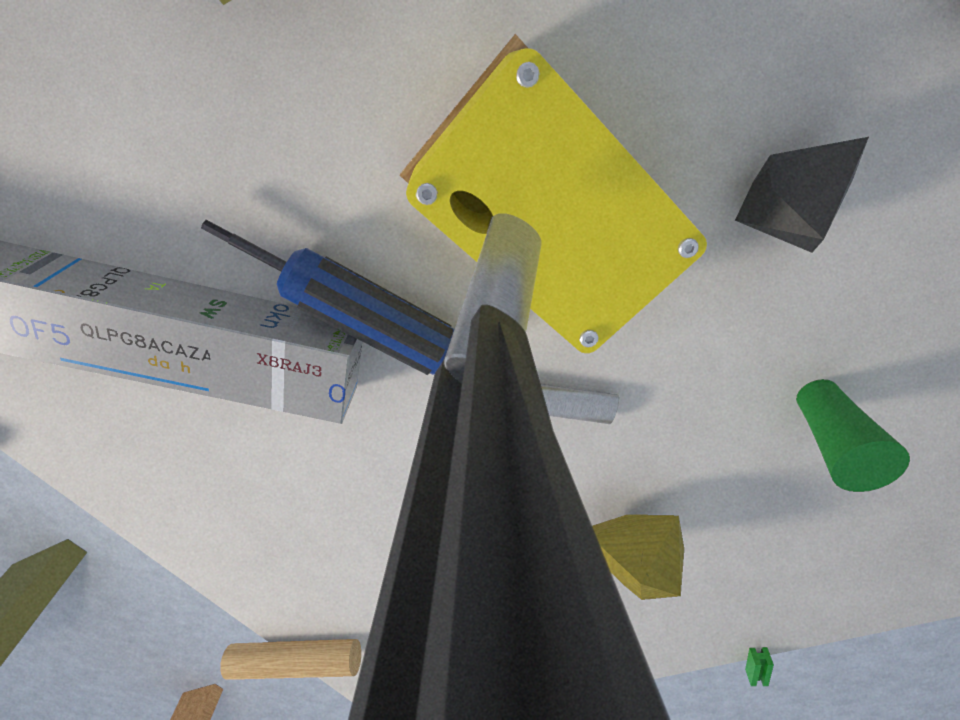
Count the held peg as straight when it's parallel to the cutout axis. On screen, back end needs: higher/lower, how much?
Higher, 13°
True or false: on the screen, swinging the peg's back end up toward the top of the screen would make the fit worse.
False
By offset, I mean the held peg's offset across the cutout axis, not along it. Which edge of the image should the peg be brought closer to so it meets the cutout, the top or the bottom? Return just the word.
top
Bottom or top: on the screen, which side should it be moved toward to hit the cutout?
top
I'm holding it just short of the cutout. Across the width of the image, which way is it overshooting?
To the right.
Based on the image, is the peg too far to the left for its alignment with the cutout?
No
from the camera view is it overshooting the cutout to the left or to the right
to the right
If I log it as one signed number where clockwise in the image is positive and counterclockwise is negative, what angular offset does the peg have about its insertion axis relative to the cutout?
-10°
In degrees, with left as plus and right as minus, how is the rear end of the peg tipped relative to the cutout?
+12°
